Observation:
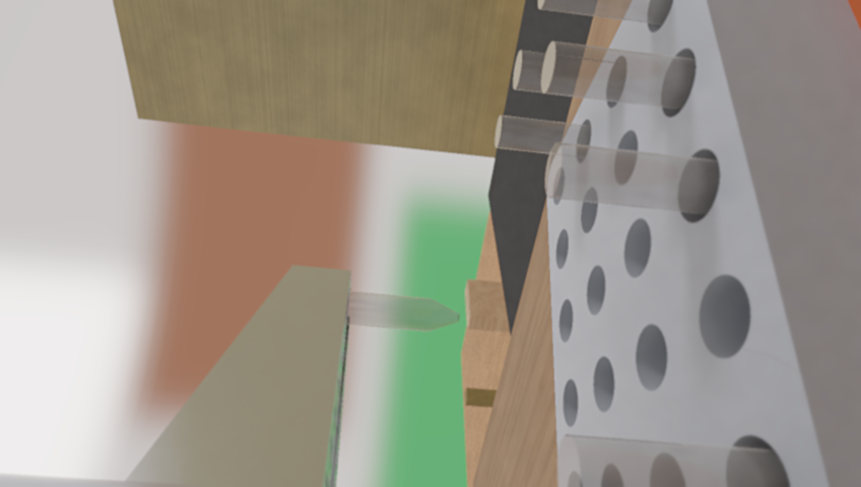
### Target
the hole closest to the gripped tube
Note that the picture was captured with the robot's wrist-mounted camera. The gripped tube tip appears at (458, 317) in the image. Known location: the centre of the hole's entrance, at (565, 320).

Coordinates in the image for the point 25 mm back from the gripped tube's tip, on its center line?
(364, 309)

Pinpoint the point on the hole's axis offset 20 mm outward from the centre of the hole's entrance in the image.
(493, 314)

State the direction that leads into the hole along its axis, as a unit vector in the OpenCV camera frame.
[0.99, 0.10, 0.06]

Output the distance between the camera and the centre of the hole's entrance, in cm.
14.8 cm

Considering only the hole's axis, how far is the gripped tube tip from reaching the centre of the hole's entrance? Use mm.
29.7 mm

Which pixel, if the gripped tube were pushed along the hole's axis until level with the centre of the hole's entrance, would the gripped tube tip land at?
(567, 327)

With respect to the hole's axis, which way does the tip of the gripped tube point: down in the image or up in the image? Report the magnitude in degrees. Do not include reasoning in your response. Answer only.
0 degrees

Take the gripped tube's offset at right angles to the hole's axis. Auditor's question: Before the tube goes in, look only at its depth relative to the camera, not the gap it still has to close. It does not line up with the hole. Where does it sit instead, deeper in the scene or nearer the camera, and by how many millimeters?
Nearer the camera, 2.0 mm

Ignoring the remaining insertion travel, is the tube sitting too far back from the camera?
No.
